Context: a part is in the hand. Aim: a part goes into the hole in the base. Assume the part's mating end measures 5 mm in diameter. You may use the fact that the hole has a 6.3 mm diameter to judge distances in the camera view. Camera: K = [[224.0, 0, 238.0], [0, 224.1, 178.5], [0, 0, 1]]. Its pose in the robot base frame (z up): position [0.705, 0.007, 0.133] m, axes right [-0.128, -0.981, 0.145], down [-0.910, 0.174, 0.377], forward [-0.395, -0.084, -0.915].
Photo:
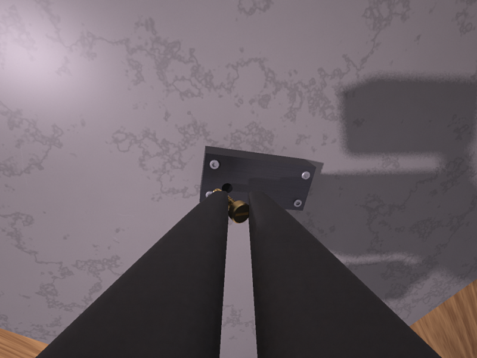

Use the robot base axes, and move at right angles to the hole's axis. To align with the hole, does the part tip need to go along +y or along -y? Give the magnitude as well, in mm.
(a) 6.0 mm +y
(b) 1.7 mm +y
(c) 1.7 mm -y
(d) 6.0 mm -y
d
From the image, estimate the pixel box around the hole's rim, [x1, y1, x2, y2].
[221, 183, 232, 193]
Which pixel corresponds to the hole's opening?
(227, 188)
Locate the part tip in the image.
(216, 192)
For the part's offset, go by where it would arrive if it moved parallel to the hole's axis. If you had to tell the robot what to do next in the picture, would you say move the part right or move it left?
I'd say move it right.
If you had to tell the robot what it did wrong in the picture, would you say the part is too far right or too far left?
I'd say it's too far left.
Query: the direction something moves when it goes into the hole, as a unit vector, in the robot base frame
[0.00, 0.00, -1.00]
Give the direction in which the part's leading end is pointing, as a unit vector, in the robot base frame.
[0.03, 0.37, -0.93]
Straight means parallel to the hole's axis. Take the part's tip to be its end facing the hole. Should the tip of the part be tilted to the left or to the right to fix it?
The tip should be tilted to the right.
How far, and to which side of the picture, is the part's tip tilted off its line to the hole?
21.9° to the left
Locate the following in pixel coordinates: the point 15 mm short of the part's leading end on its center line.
(230, 204)
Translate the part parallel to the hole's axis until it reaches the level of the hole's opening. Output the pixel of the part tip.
(215, 183)
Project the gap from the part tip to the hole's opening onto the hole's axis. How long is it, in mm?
11.5 mm
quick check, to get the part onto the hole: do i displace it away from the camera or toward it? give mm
away from the camera, 3.9 mm
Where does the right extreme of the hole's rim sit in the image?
(232, 187)
